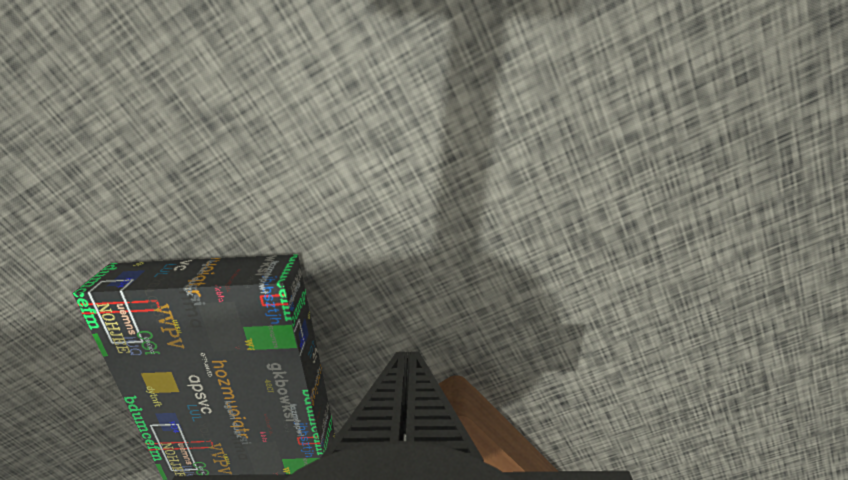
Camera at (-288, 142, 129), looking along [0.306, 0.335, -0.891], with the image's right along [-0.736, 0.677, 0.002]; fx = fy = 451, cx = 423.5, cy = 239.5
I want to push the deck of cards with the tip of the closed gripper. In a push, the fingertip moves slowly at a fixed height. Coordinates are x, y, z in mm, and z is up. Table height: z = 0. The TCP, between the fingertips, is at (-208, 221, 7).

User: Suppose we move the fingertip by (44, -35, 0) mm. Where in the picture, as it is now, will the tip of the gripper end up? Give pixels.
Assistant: (250, 375)

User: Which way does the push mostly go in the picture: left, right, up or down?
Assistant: left

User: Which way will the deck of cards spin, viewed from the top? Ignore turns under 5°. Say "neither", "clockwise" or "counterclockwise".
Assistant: neither

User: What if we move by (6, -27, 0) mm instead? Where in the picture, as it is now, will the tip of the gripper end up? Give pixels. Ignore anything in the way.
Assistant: (339, 330)

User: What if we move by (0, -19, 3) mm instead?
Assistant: (368, 340)

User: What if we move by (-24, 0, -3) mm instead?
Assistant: (458, 325)
